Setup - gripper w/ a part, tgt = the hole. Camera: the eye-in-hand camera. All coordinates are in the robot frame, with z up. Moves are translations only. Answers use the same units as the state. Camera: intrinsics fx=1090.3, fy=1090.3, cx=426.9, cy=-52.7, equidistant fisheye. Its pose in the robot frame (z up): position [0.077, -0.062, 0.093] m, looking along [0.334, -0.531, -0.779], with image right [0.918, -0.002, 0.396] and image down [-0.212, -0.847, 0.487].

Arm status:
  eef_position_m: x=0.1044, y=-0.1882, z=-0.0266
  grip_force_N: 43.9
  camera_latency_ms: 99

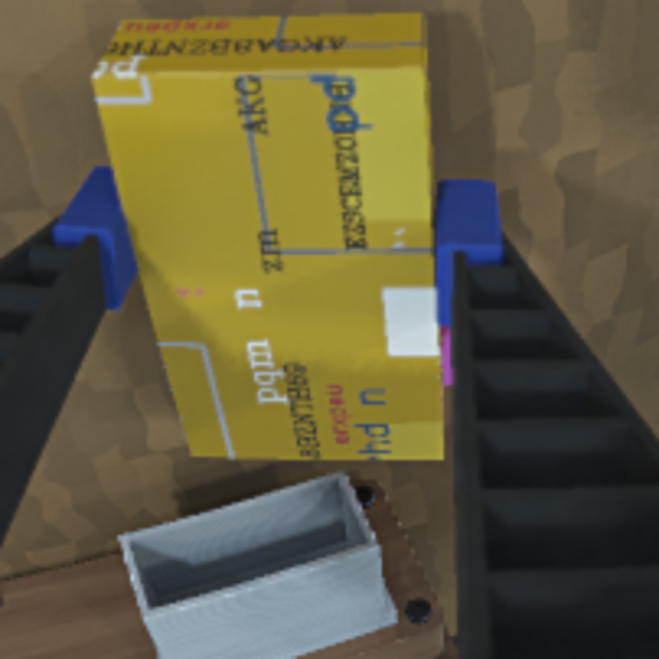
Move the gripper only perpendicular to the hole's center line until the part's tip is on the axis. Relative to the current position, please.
x=-0.0188, y=0.0000, z=-0.0007
